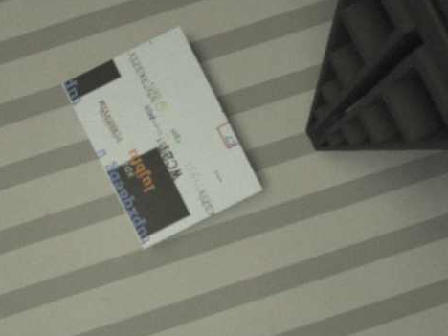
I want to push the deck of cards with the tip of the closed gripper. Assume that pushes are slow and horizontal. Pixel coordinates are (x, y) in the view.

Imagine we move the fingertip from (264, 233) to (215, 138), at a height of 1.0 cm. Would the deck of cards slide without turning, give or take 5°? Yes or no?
No
